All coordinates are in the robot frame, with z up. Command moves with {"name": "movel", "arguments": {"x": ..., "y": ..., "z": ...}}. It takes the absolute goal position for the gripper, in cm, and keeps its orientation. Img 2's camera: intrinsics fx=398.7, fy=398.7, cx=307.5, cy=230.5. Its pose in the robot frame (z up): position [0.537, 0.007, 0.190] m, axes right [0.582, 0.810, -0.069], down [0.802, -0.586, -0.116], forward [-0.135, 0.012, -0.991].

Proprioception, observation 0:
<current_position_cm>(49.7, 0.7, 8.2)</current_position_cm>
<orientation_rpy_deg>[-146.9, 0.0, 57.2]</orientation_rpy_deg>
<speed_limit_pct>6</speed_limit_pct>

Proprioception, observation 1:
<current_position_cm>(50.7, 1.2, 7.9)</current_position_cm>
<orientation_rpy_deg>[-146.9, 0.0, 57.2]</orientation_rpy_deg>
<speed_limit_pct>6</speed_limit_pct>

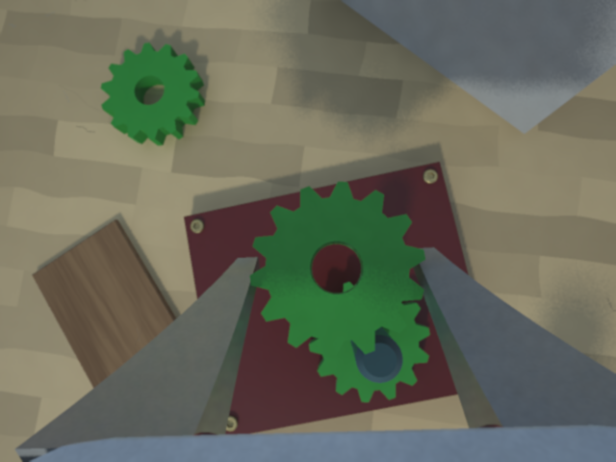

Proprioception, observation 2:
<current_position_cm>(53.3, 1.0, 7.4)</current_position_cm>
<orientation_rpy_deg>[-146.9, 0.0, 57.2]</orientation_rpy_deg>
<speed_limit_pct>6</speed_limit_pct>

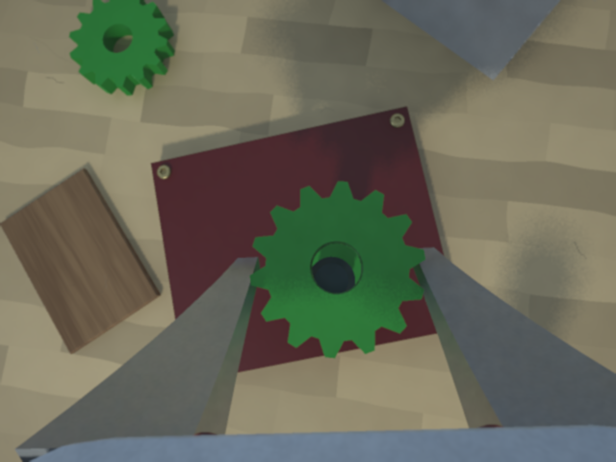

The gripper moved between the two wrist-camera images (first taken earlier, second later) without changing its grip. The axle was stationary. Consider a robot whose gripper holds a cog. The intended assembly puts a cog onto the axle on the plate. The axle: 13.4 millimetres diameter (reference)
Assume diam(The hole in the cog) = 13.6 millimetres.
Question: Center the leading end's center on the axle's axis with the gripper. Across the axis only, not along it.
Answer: {"name": "movel", "arguments": {"x": 53.5, "y": 0.7, "z": 7.4}}
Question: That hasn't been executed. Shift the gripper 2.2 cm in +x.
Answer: {"name": "movel", "arguments": {"x": 55.5, "y": 1.0, "z": 7.4}}
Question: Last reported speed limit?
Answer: 6%
